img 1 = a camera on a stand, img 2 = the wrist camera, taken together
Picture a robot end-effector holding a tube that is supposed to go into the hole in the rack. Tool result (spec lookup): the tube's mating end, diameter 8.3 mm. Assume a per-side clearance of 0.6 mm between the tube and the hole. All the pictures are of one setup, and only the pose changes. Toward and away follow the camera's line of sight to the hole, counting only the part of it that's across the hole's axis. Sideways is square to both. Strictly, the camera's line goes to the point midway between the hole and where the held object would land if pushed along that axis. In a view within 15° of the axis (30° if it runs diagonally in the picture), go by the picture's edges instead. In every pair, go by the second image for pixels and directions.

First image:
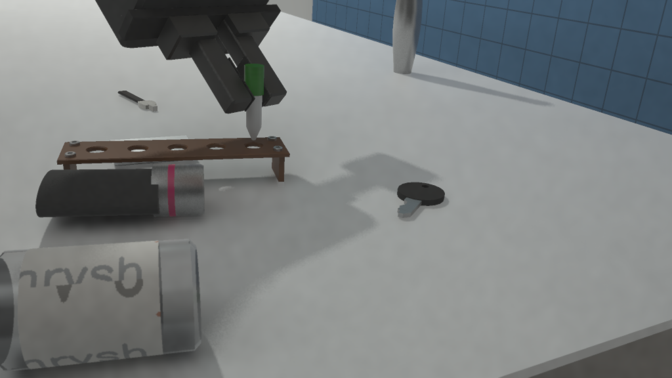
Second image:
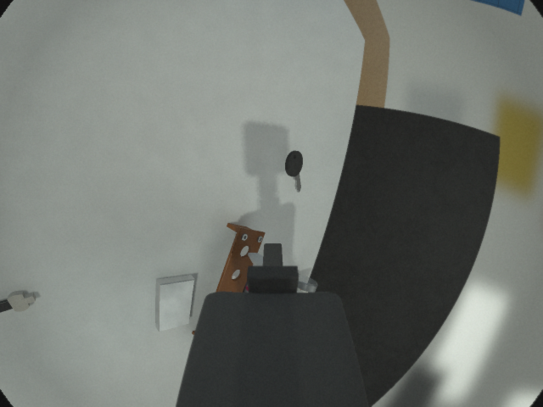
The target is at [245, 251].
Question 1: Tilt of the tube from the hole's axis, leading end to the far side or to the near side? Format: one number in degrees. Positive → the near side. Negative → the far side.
0
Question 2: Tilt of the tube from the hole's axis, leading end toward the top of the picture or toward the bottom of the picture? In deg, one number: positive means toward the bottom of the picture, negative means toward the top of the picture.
0
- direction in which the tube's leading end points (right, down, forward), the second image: [-0.75, -0.28, 0.60]

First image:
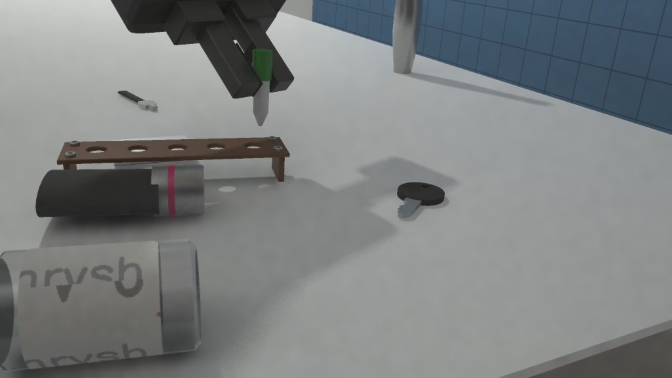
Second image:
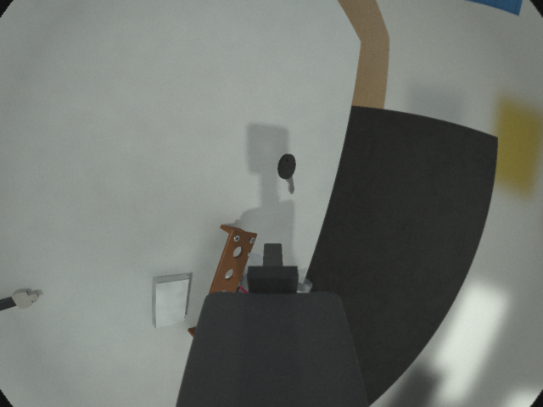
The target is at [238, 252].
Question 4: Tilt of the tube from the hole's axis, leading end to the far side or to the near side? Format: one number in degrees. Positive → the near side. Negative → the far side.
0
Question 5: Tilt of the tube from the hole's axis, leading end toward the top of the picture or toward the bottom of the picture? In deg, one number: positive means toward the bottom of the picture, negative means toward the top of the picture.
1
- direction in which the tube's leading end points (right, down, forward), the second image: [-0.76, -0.27, 0.59]

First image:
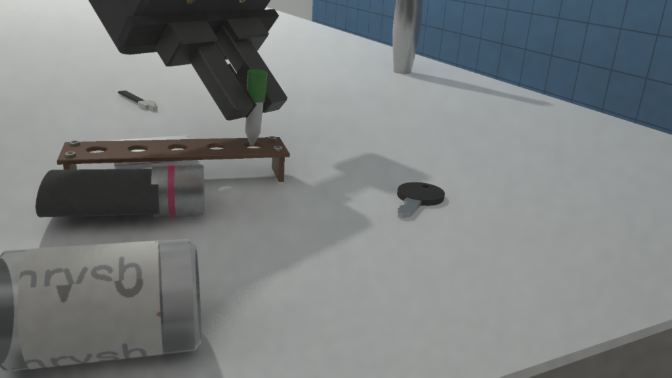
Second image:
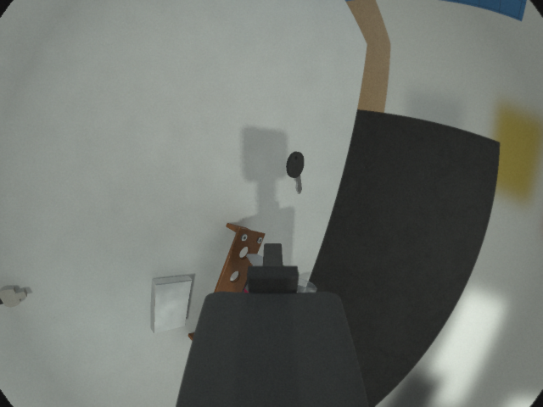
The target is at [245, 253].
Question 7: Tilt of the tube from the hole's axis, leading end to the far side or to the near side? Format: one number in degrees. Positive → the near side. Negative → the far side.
3
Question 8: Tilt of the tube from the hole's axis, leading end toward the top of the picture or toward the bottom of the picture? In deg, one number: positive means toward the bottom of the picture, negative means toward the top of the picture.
4
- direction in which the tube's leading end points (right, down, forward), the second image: [-0.80, -0.24, 0.54]

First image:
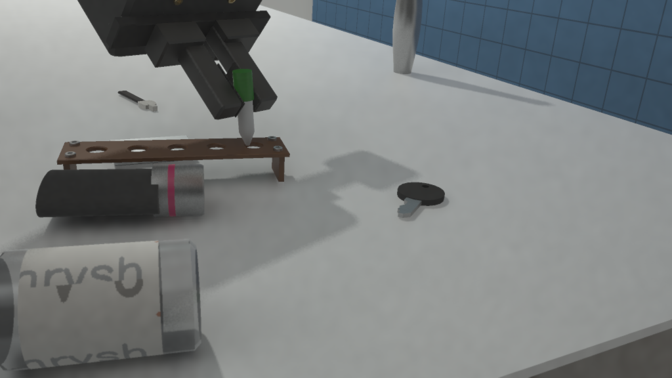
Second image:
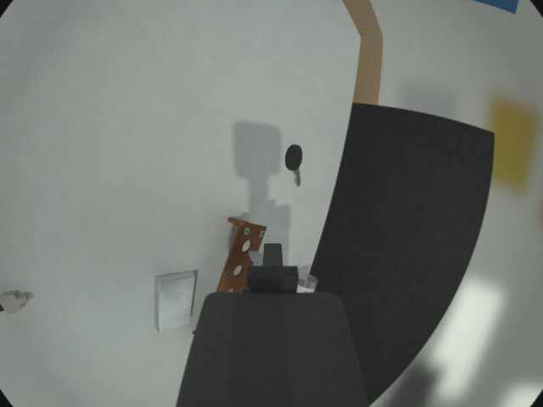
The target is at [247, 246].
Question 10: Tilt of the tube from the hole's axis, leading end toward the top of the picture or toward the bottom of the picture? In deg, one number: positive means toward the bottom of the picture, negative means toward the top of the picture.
-4
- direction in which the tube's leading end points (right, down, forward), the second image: [-0.74, -0.35, 0.57]

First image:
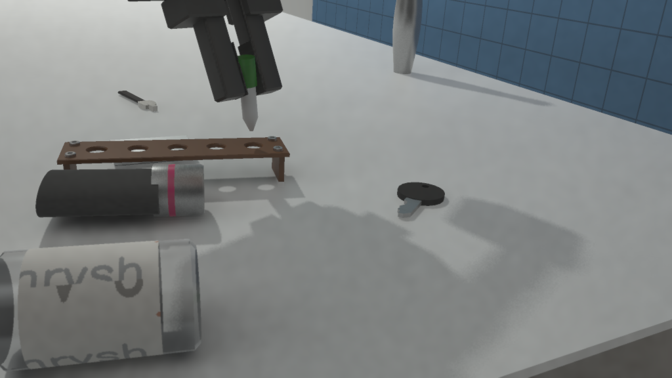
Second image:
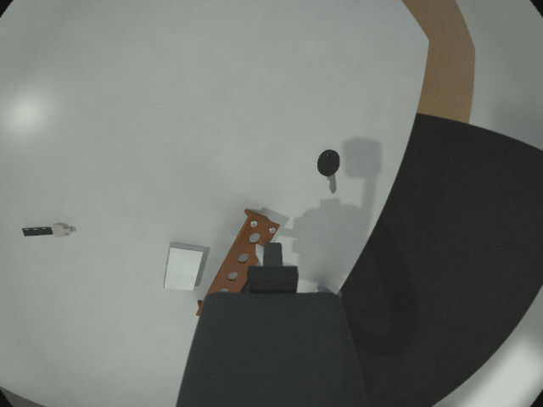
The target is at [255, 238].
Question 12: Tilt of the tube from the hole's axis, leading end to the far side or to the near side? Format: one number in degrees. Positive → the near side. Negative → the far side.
6
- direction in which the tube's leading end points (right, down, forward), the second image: [-0.42, -0.49, 0.76]

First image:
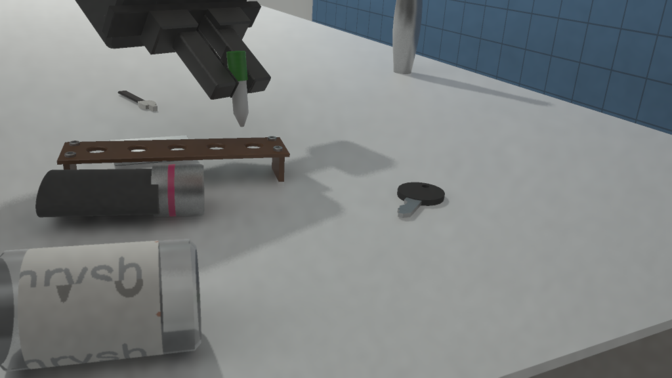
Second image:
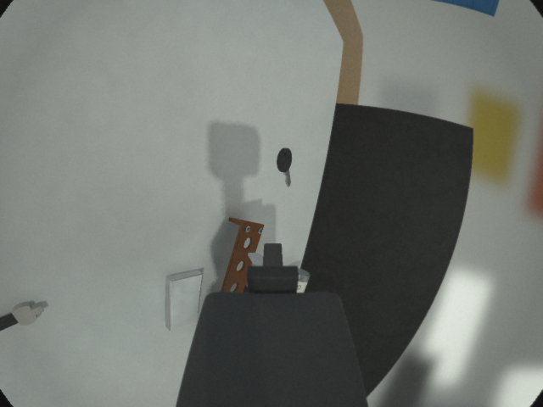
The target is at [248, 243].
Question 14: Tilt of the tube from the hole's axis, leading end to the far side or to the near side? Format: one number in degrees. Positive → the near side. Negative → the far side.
-5
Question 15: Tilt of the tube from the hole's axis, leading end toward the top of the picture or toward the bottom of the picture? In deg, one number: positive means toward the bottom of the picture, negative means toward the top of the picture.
-5
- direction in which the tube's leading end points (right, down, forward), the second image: [-0.75, -0.28, 0.60]
